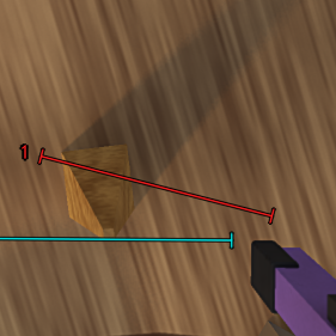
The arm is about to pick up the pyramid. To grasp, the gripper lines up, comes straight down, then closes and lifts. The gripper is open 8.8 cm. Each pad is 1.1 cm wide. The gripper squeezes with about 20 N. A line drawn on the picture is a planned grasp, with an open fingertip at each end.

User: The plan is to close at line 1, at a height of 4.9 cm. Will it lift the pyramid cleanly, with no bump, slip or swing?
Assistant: No
